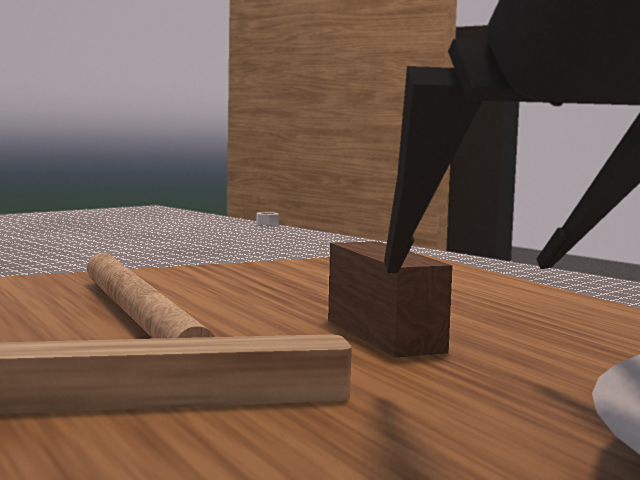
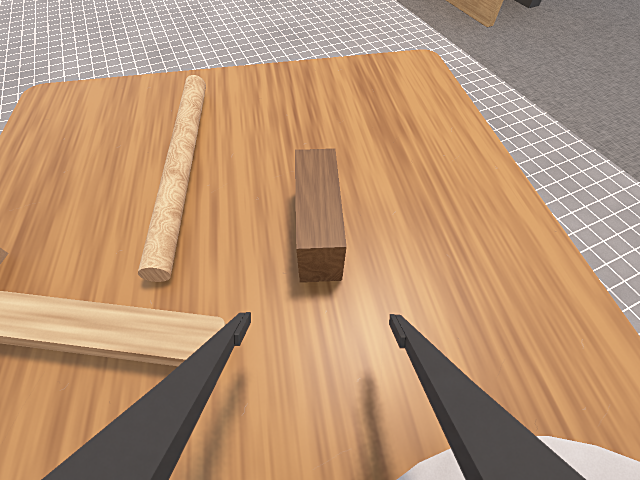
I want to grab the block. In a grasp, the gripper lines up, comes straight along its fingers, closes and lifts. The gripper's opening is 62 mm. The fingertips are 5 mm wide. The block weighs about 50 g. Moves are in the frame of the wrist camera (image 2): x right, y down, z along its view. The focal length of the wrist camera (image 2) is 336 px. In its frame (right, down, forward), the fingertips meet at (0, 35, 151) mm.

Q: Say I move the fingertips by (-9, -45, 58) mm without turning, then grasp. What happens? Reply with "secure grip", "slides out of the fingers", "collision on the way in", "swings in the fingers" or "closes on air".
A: secure grip

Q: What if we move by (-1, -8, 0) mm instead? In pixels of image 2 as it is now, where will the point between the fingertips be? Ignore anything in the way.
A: (318, 301)

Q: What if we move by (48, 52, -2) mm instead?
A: (428, 436)
